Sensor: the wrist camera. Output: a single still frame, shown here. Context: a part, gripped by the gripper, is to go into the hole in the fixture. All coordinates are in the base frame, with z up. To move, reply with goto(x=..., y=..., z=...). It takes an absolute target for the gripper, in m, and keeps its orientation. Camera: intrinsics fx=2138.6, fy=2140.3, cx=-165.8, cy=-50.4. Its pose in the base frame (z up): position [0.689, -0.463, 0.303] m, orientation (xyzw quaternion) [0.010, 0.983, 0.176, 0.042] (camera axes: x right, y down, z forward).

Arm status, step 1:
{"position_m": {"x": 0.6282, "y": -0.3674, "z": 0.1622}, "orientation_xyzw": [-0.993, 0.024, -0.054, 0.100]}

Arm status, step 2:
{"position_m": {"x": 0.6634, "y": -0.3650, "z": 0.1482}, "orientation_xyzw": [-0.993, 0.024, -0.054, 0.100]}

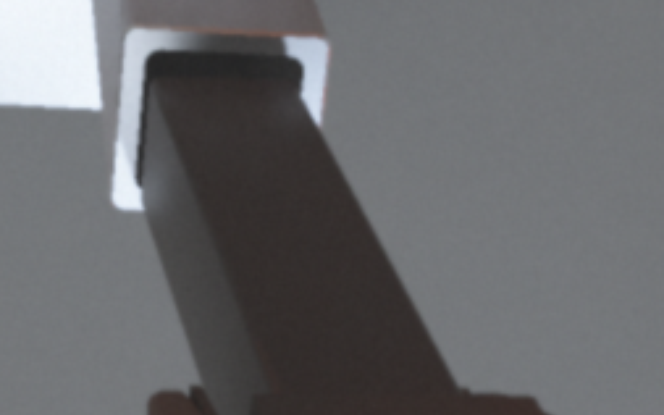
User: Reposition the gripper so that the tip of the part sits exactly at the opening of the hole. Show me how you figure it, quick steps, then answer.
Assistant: Now at {"x": 0.6634, "y": -0.3650, "z": 0.1482}
Move by {"x": -0.0001, "y": -0.0017, "z": -0.0010}
x: 0.6634 - 0.0001 = 0.6633
y: -0.3650 - 0.0017 = -0.3667
z: 0.1482 - 0.0010 = 0.1472
Answer: goto(x=0.6633, y=-0.3667, z=0.1472)

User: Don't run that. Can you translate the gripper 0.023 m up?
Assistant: goto(x=0.6634, y=-0.3650, z=0.1712)

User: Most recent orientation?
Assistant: [-0.993, 0.024, -0.054, 0.100]

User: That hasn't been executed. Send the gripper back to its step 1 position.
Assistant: goto(x=0.6282, y=-0.3674, z=0.1622)
